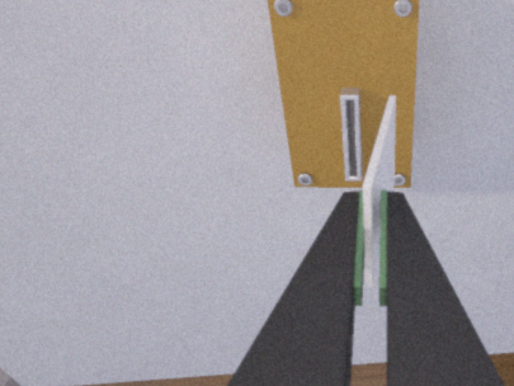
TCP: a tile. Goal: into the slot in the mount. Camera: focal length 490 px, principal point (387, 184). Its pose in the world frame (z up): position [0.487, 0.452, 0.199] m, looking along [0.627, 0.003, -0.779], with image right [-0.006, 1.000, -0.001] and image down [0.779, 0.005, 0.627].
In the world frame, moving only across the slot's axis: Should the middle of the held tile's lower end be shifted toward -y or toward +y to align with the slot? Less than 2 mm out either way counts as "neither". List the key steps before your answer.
Move to the right ≈ -14.8 mm, along [0.06, 1.00, 0.00]
Move further from the camera ≈ 14.4 mm, along [1.00, -0.06, 0.00]
y: -14.8 × 1.0 + 14.4 × -0.06 = -15.7 mm
Answer: -y

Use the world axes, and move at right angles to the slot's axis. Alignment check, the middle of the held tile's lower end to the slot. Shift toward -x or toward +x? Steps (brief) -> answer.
Move to the right ≈ -14.8 mm, along [0.06, 1.00, 0.00]
Move further from the camera ≈ 14.4 mm, along [1.00, -0.06, 0.00]
x: -14.8 × 0.06 + 14.4 × 1.0 = 13.5 mm
Answer: +x

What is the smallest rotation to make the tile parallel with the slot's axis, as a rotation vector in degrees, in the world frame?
[-8, 3, 0]

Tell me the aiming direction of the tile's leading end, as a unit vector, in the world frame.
[0.05, 0.13, -0.99]

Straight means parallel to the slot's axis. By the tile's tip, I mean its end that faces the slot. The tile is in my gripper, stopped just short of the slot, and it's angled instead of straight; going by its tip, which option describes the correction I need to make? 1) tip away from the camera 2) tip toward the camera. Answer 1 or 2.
2

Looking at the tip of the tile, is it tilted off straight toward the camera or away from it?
Away

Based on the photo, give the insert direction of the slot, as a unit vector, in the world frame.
[0.00, 0.00, -1.00]

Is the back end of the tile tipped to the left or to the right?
left

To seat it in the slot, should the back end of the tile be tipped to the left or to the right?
right

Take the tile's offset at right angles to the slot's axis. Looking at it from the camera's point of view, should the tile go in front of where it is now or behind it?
behind
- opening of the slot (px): (351, 141)
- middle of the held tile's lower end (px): (392, 142)
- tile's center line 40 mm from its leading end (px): (373, 216)
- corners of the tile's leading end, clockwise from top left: (389, 95), (396, 95), (394, 184), (388, 183)
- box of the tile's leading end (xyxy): [388, 95, 396, 184]
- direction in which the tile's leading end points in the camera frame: [0.13, -0.58, 0.80]
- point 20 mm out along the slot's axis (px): (348, 172)
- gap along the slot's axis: 20.7 mm
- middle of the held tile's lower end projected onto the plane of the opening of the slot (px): (391, 111)
